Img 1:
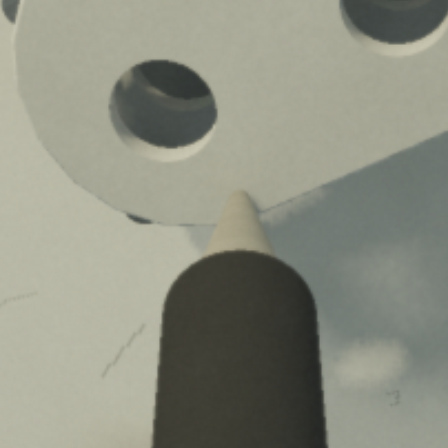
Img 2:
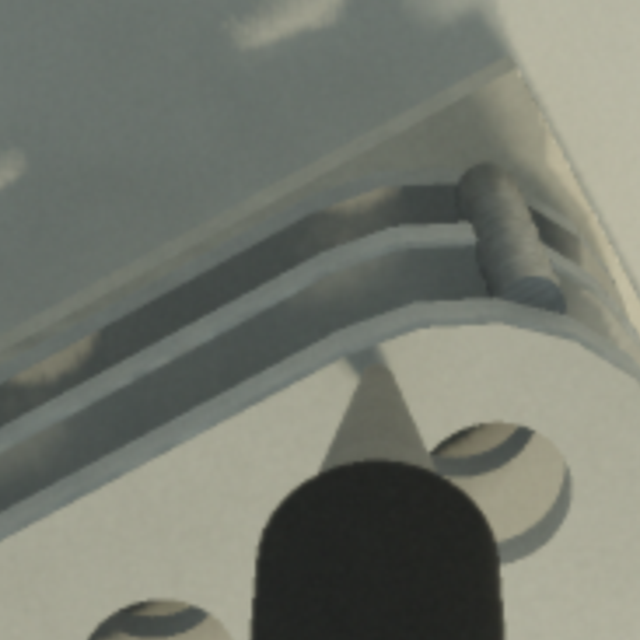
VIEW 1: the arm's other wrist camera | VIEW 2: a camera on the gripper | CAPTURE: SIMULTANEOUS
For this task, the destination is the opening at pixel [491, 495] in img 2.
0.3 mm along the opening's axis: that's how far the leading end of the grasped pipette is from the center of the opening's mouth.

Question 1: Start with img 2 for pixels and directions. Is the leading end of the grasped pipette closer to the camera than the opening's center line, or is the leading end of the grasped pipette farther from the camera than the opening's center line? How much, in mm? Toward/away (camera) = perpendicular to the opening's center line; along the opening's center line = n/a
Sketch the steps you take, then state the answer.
Img 2: tip at [377, 378], opening at [491, 495]
Img 1: tip at [239, 198], opening at [162, 111]
Let g be the gap along the axis, d the offset away from img 2's camera, and s the offset to the right in img 2
s ≈ -5.6 mm
In img 2 it looks -10.2 mm out along the axis: 0.48 g + 0.88 d + 0.03 s = -10.2
In img 1 it looks 5.9 mm out along the axis: 0.41 g - 0.75 d + 0.52 s = 5.9
Solving: g = 0.3 mm, d = -11.6 mm
Final answer: 11.6 mm closer

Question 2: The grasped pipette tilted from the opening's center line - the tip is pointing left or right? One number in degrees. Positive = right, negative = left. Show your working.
Tip at [377, 378]
30 mm back along its center line: [377, 593]
If it were straight, that would be at [429, 590]
The difference has a component of 51.3 px left
At about 16.61 px/mm, that's 51.3 / 16.61 = 3.1 mm
Its back end leans asin(3.1 / 30) = 6° that way, so its tip points right
Final answer: 6
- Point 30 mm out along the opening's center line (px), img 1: [116, 237]
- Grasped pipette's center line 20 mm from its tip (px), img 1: [239, 284]
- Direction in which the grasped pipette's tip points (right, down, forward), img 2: [0.00, -0.52, 0.86]
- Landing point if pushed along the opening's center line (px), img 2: [377, 376]
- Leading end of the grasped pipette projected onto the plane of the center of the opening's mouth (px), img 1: [239, 197]
